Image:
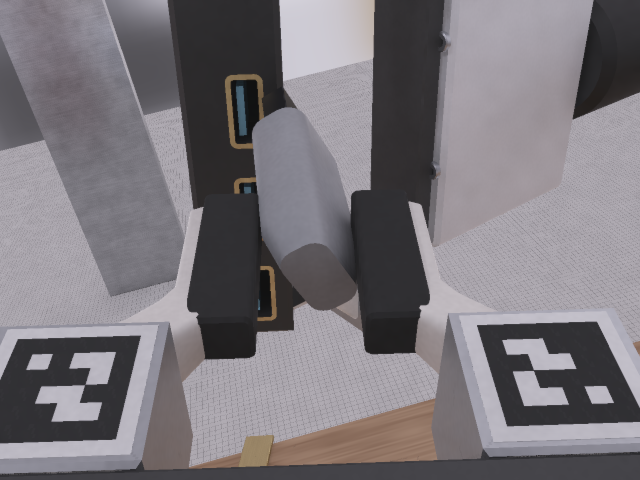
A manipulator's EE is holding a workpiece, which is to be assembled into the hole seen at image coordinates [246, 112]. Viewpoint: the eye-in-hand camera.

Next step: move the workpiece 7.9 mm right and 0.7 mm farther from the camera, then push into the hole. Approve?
Not yet. That move goes the wrong way. Swing the workpiece's rear end 4.5° left and 8.3° closer to the camera, pivoting on its tip. Roll it 29.0° clockwise, as seen from its rear end. Move the workpiece 7.9 mm left and 0.7 mm farther from the camera. Then push it straight in.

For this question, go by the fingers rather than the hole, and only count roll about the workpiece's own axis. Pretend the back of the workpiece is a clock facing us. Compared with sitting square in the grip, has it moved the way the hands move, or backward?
It has moved backward, 28.6°.

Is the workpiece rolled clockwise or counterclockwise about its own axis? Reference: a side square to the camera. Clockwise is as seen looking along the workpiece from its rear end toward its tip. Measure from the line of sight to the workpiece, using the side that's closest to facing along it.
Counterclockwise

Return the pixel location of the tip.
(288, 116)

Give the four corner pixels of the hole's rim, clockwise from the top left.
(230, 80), (257, 79), (261, 143), (235, 144)

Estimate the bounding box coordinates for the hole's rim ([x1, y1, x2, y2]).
[230, 79, 261, 144]

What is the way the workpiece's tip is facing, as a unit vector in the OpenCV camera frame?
[-0.13, -0.62, 0.78]

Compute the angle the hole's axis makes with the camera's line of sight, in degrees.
19.3

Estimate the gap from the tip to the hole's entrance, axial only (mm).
3.3

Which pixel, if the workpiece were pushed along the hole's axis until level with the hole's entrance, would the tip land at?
(288, 110)

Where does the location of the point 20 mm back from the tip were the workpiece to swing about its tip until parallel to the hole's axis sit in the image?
(291, 159)
